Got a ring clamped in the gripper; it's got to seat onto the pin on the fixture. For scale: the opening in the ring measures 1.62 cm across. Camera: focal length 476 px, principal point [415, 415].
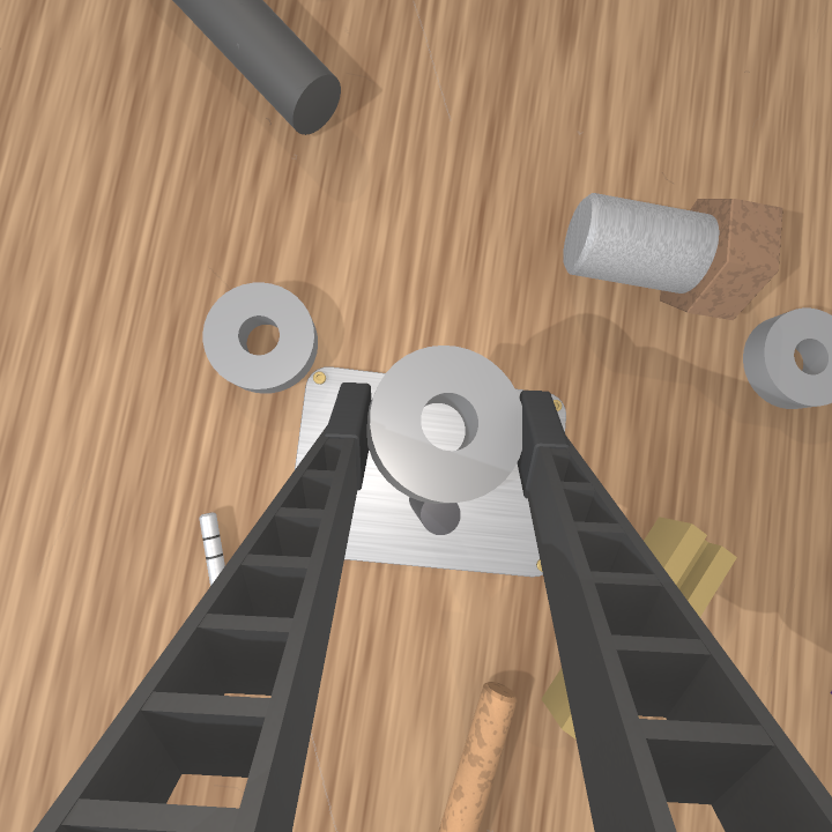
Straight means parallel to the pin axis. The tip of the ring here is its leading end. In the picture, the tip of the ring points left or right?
left
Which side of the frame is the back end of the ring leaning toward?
Right
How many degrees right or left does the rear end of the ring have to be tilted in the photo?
7° left.
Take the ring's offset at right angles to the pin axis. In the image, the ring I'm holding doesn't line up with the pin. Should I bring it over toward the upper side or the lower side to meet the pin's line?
lower
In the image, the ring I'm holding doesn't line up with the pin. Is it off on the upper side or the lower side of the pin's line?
upper
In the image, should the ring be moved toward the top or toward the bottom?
Bottom
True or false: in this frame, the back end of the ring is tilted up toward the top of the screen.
True
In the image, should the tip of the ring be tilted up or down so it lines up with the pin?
up
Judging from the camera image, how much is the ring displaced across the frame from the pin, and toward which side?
1.0 mm toward the left
